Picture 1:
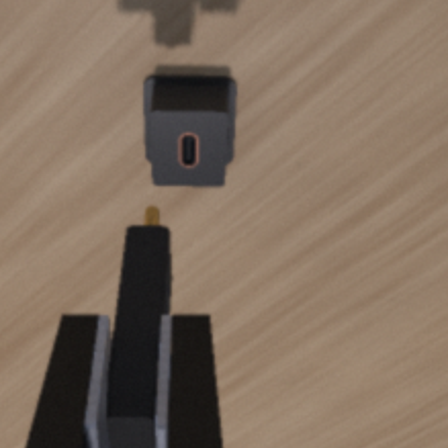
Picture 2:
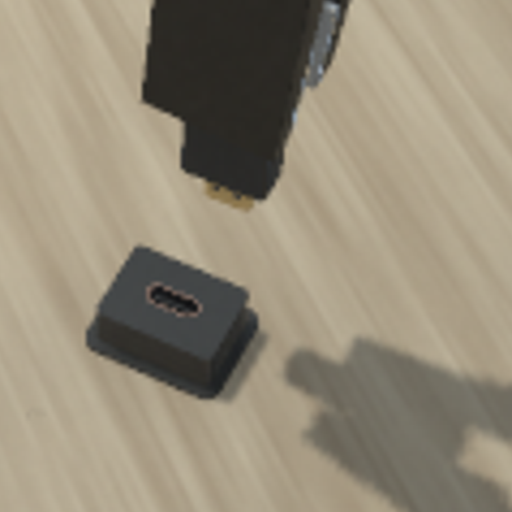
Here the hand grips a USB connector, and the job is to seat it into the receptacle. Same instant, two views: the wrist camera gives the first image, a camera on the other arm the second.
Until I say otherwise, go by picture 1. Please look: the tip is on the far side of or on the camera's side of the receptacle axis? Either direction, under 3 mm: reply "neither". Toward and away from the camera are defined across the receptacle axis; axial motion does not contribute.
camera's side

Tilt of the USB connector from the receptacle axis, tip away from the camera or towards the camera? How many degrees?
0.8° away

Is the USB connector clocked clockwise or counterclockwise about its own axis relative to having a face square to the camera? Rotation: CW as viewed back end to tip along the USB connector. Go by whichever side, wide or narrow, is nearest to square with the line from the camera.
counterclockwise

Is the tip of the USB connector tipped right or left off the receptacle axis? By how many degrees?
1.0° right
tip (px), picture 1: (153, 220)
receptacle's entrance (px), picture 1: (188, 150)
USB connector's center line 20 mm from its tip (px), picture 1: (143, 317)
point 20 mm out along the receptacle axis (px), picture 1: (186, 226)
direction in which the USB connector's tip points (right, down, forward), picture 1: [0.04, -0.56, 0.83]
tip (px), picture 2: (228, 199)
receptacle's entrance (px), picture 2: (172, 301)
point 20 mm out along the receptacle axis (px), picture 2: (174, 228)
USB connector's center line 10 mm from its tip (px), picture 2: (232, 158)
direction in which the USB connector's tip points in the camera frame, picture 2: [-0.02, 0.61, 0.79]
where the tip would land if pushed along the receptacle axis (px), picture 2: (223, 290)
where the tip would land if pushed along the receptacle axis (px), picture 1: (159, 126)

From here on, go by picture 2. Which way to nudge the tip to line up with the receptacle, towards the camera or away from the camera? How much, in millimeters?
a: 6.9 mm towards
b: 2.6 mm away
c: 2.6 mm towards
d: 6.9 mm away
c

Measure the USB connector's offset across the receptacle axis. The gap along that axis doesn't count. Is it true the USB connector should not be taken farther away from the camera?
Yes
